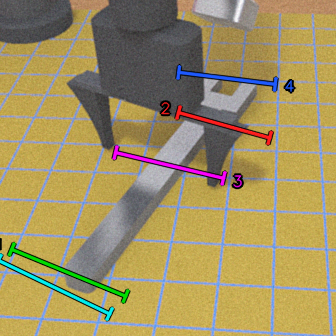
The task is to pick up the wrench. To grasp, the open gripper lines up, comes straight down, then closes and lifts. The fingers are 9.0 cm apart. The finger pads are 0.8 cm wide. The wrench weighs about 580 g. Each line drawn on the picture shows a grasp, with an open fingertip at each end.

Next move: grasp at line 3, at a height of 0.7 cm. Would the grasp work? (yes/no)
yes
